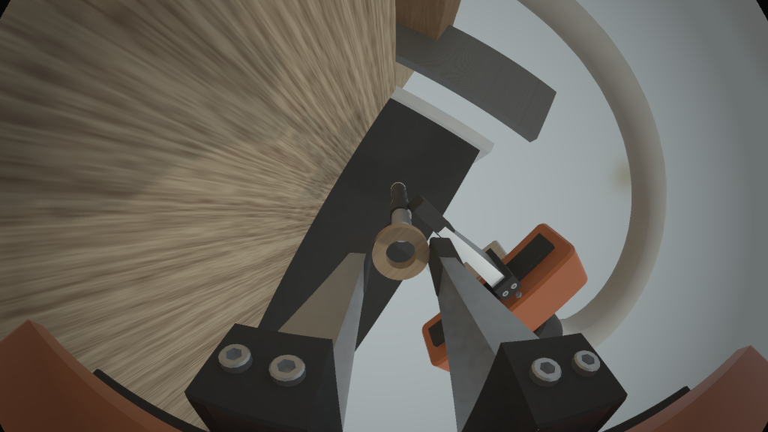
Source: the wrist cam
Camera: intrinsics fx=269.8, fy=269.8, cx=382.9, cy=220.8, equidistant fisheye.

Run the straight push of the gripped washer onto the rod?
No. Swing the gripped washer's tail end 2.8° left, pivoting on its leading end. Move the gripped washer 1 mm right and 7 mm closer to the camera. Then guide it straight on.
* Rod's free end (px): [402, 232]
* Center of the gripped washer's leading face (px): [400, 249]
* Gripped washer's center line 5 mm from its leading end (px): [400, 253]
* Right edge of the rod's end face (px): [410, 232]
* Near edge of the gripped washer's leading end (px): [398, 223]
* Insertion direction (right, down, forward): [0.04, -0.29, 0.95]
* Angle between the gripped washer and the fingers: 2.9°
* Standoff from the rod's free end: 3 mm
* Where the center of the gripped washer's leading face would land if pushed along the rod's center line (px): [399, 246]
